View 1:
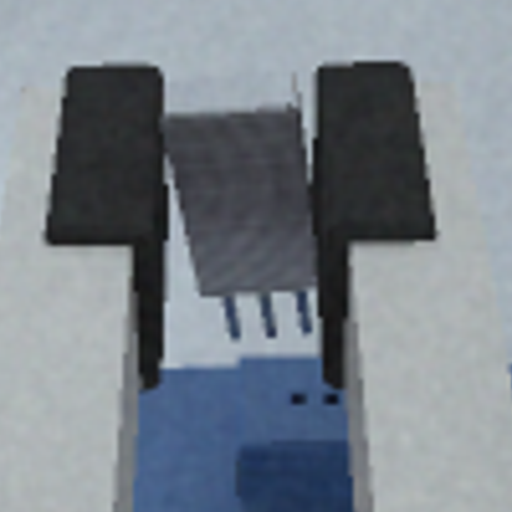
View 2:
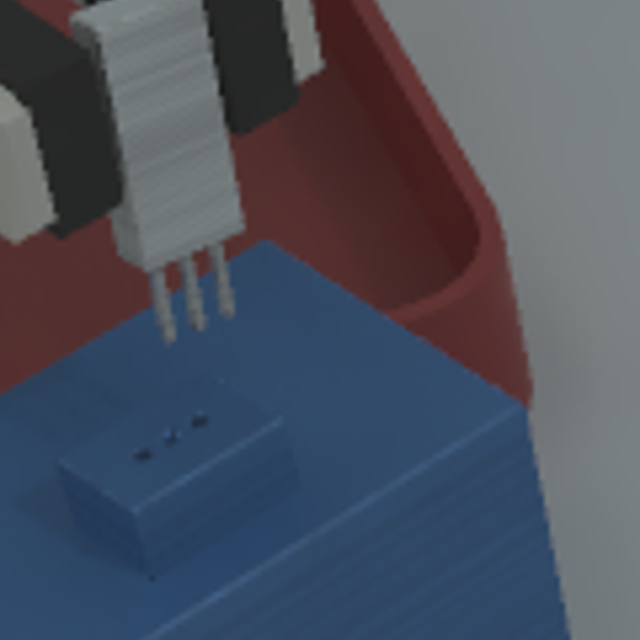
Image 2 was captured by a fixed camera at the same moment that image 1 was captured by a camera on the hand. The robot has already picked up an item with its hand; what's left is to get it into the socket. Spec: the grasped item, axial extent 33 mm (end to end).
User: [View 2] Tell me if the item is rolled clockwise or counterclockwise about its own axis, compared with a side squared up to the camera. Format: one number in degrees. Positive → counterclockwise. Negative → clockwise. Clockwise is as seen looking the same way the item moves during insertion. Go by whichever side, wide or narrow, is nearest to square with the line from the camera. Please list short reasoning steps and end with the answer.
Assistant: Across its tip, its midline runs from (164, 342) to (232, 312)
Square to the camera, that would run from (156, 332) to (240, 322)
So it's rolled about 31° counterclockwise
=> 31
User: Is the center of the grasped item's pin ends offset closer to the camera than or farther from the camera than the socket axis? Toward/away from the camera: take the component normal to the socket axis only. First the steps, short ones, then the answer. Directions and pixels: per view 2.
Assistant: View 2: tip at (198, 327), socket at (170, 437)
View 1: tip at (271, 332), socket at (332, 397)
Let g be the gap along the axis, d the offset away from view 2's camera, and s the offset to the right in view 2
s ≈ 5.4 mm
In view 2 it looks 9.6 mm out along the axis: 0.79 g + 0.61 d = 9.6
In view 1 it looks 6.0 mm out along the axis: 0.65 g - 0.68 d + 0.32 s = 6.0
Solving: g = 9.8 mm, d = 3.1 mm
=> farther
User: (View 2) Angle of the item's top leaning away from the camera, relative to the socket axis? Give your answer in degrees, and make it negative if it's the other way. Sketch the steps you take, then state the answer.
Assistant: If it were straight, the item would be seen about 54° from end-on
It's seen about 62° from end-on
Its top leans 62 - 54 = 8° farther from the camera, so its tip points closer to the camera
=> 8
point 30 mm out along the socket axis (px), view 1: (341, 177)
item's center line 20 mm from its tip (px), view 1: (246, 197)
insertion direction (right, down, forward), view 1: [0.00, 0.77, 0.63]
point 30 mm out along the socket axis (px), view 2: (100, 180)
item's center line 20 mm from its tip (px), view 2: (160, 135)
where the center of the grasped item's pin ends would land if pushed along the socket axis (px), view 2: (219, 407)
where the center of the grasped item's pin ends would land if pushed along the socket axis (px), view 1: (271, 398)
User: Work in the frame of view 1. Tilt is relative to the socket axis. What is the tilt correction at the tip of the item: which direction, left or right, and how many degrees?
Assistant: Left, 6°
